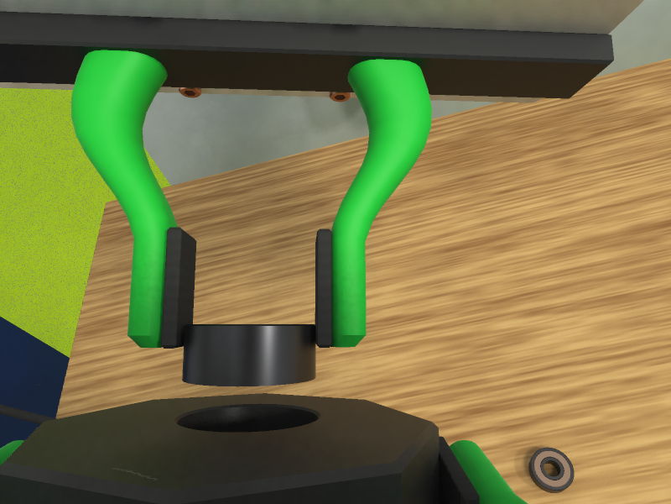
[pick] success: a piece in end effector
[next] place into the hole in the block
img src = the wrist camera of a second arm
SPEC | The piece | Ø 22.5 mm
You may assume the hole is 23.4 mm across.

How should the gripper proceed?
It's lined up and straight, so guide it straight in.
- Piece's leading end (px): (250, 377)
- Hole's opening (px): (249, 415)
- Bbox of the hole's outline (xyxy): [177, 404, 317, 431]
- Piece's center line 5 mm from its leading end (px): (251, 348)
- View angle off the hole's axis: 79.5°
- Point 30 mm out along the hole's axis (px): (253, 242)
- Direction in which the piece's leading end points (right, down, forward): [0.00, 0.99, -0.15]

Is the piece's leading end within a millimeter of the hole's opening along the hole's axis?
No
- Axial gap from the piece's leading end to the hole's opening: 6 mm
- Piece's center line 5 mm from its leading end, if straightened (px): (251, 348)
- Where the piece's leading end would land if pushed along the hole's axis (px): (249, 415)
